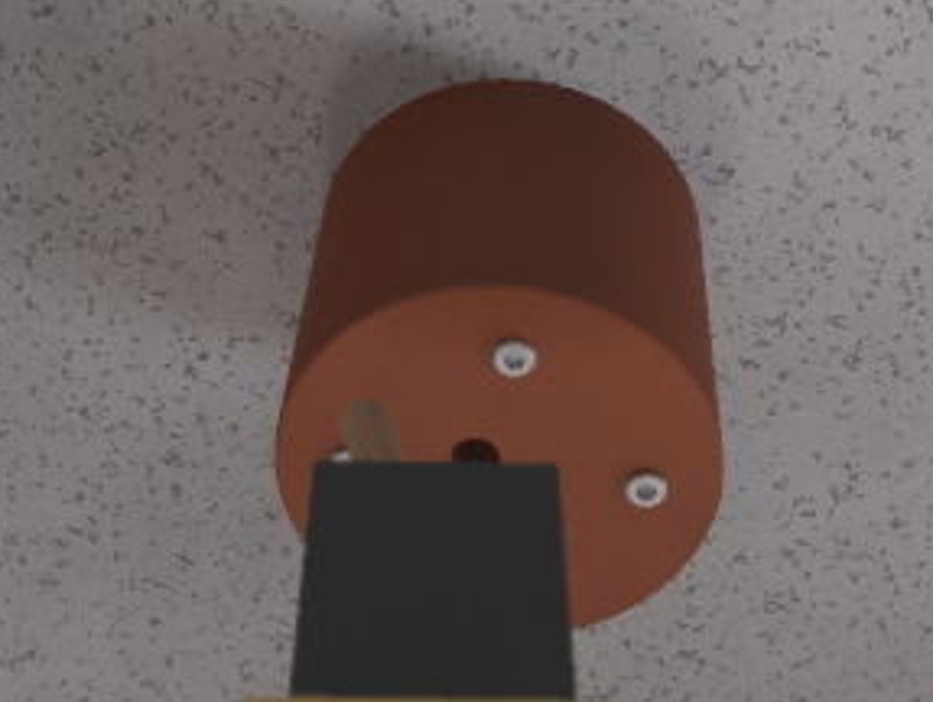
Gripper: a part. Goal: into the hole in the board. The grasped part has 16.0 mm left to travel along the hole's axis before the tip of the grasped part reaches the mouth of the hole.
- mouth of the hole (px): (475, 458)
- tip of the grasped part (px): (363, 416)
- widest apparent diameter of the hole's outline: 50 px
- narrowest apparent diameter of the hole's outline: 39 px
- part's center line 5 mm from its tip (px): (375, 453)
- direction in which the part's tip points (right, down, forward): [-0.26, -0.44, 0.86]
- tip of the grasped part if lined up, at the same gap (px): (467, 574)
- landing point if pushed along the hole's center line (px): (380, 308)
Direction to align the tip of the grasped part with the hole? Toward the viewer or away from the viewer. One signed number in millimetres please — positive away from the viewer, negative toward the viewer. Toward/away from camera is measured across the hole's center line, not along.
17
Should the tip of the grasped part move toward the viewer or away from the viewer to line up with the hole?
away
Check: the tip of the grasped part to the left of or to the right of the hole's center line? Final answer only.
left
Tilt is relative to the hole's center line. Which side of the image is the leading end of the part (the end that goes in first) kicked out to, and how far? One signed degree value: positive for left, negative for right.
18.2°
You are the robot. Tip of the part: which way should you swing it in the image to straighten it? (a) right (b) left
a
